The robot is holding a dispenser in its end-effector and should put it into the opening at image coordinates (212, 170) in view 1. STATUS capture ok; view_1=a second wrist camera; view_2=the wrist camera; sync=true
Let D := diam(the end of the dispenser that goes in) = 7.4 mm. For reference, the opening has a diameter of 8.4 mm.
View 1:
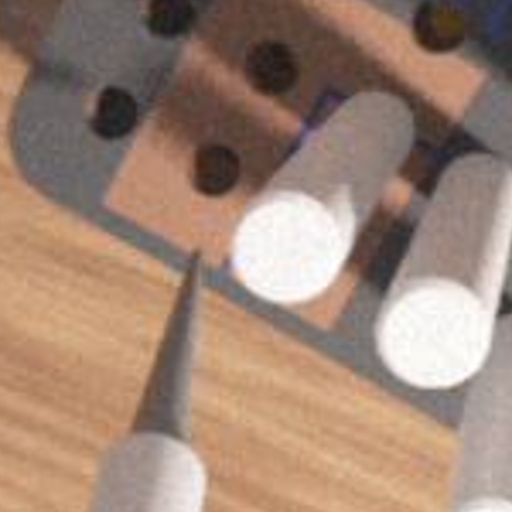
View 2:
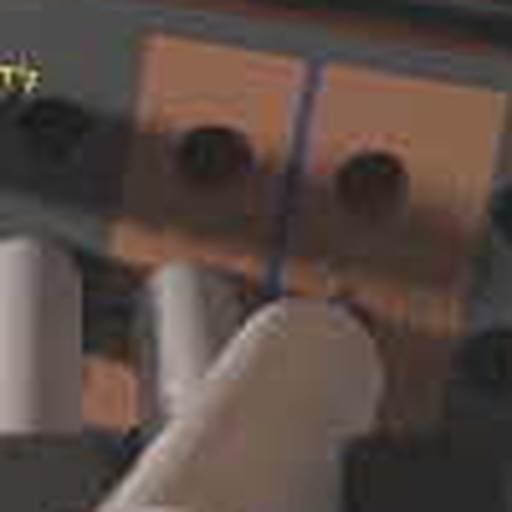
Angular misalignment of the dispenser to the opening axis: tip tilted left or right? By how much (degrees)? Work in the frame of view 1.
4.6° left
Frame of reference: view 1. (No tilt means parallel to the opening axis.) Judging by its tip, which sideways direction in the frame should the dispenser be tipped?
Right
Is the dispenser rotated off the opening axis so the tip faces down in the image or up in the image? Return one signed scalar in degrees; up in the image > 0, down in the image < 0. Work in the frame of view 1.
+17.5
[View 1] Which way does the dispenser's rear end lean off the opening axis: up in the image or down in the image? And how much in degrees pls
17.5° down
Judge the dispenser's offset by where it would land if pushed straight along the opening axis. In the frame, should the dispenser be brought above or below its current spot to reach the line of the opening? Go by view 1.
Above
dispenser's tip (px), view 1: (197, 252)
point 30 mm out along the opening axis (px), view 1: (163, 213)
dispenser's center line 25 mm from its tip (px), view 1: (173, 362)
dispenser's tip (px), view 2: (348, 293)
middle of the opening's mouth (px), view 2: (372, 186)
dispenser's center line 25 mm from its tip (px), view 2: (327, 333)
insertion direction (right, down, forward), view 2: [0.03, -0.21, 0.98]
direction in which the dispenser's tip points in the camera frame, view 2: [0.21, 0.04, 0.98]
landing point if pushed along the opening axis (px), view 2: (312, 170)
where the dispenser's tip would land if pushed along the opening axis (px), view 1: (250, 197)
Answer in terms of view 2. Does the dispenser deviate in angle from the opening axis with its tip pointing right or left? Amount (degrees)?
5.6° right
